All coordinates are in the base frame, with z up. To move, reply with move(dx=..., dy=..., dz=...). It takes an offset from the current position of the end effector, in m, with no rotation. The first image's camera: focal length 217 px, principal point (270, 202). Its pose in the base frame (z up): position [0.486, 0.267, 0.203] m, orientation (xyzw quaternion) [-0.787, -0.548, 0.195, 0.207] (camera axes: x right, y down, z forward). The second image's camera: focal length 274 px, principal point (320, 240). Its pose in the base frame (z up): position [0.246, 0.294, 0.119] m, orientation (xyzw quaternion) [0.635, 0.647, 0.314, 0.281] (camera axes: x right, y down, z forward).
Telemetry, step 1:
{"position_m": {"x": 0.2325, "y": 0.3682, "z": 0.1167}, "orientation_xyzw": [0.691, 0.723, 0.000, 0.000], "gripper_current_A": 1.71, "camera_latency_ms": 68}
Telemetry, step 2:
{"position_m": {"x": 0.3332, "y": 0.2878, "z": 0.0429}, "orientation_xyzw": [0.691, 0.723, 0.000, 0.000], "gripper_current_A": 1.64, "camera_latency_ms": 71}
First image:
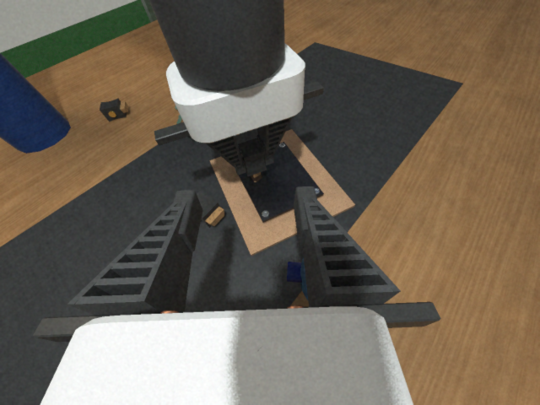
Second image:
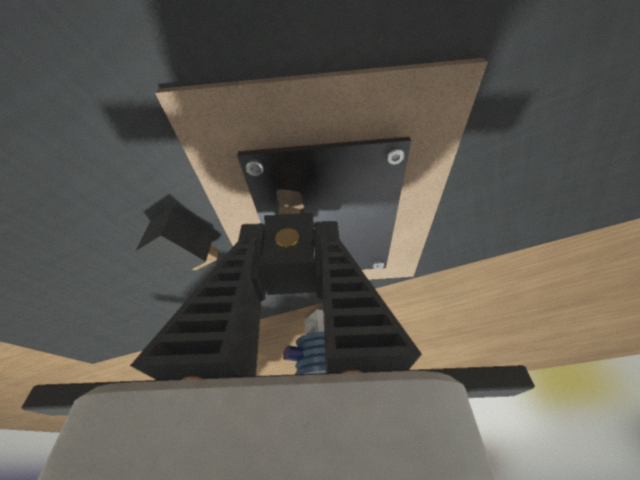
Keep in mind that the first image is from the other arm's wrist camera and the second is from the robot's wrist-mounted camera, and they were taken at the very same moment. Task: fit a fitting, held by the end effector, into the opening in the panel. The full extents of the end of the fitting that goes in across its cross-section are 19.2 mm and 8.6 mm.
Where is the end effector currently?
{"x": 0.3332, "y": 0.2878, "z": 0.0429}
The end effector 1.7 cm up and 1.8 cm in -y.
move(dx=0.0000, dy=-0.0180, dz=0.0170)
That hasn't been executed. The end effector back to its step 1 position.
move(dx=-0.1007, dy=0.0804, dz=0.0738)
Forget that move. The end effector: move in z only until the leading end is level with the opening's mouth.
move(dx=0.0000, dy=0.0000, dz=-0.0069)
